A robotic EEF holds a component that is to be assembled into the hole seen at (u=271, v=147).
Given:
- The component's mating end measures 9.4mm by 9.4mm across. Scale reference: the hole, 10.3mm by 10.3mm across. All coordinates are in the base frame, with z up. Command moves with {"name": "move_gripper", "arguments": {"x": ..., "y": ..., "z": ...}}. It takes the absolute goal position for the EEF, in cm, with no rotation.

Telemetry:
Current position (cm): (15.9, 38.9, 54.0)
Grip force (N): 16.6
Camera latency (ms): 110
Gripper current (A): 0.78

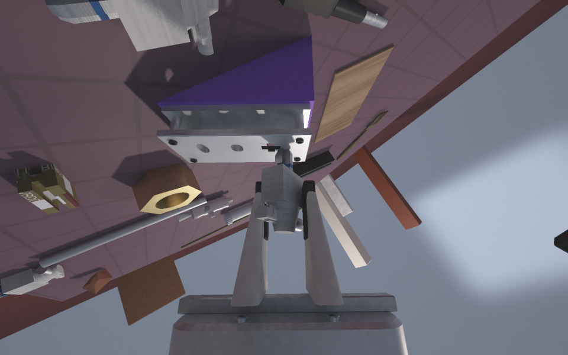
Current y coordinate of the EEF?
38.9

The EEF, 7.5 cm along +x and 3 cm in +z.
{"name": "move_gripper", "arguments": {"x": 23.4, "y": 38.9, "z": 57.0}}

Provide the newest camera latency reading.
110 ms
